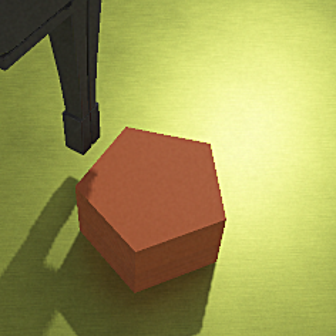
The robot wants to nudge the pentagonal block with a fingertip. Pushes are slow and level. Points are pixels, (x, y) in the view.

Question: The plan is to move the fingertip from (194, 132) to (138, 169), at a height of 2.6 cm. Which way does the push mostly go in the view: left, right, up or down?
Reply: left

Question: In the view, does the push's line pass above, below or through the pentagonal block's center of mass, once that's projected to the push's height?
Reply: Above it

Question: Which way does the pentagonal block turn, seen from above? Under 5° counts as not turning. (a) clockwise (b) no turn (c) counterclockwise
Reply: c
